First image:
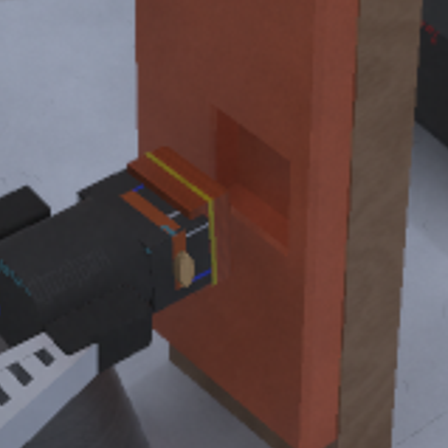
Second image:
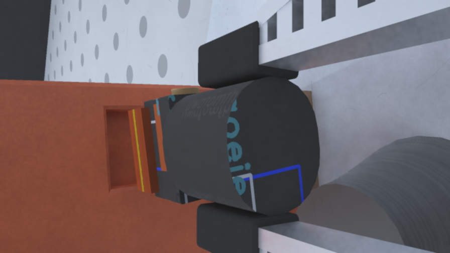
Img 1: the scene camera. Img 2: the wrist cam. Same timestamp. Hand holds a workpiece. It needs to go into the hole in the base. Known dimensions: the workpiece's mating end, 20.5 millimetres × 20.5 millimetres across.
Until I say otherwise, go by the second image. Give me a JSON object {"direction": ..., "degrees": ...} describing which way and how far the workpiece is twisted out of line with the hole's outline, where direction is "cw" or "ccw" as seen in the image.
{"direction": "ccw", "degrees": 4}
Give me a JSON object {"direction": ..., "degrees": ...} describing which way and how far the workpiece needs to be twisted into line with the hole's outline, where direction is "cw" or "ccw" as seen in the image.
{"direction": "cw", "degrees": 4}
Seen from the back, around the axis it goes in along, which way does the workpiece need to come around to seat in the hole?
Clockwise
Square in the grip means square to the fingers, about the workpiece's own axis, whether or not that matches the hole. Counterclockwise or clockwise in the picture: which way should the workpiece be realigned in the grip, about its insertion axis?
clockwise
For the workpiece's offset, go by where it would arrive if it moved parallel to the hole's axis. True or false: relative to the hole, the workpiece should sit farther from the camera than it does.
False
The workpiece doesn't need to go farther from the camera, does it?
No, it doesn't.
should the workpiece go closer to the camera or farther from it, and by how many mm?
closer to the camera, 0.9 mm
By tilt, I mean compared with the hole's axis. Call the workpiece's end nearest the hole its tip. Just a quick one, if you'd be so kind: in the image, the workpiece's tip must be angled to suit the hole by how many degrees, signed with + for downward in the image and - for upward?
+2°
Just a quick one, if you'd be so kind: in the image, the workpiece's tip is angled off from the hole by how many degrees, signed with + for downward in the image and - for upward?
-2°
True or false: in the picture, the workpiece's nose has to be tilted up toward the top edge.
False
